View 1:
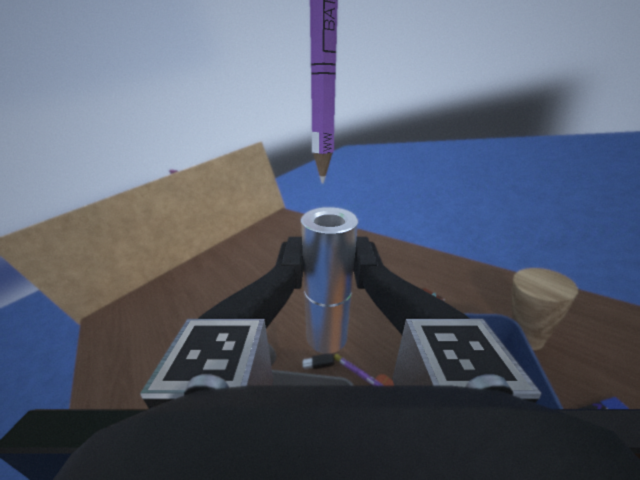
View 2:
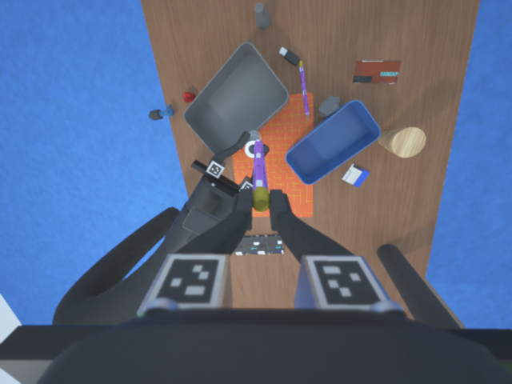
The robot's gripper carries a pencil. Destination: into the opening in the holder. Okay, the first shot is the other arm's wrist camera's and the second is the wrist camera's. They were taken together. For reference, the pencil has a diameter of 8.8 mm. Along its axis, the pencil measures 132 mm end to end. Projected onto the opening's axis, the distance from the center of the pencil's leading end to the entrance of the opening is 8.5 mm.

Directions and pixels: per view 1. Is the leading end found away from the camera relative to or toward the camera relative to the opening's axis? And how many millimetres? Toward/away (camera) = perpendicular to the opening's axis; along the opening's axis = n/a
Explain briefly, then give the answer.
View 1: leading end at (322, 183), opening at (329, 218)
View 2: leading end at (258, 140), opening at (253, 149)
Let g be the gap along the axis, d the offset away from view 1's camera, and s the offset to the right in view 1
s ≈ -2.7 mm
In view 1 it looks 13.5 mm out along the axis: 0.9 g + 0.44 d + 0.01 s = 13.5
In view 2 it looks -9.7 mm out along the axis: 0.27 g - 0.81 d + 0.53 s = -9.7
Solving: g = 8.6 mm, d = 13.1 mm
Answer: 13.1 mm away
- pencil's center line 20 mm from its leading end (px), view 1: (322, 125)
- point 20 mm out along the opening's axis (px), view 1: (330, 160)
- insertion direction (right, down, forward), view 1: [0.00, 0.85, 0.52]
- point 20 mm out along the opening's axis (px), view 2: (253, 154)
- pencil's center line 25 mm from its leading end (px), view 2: (258, 146)
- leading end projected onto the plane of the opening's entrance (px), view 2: (258, 138)
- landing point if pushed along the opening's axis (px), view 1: (322, 203)
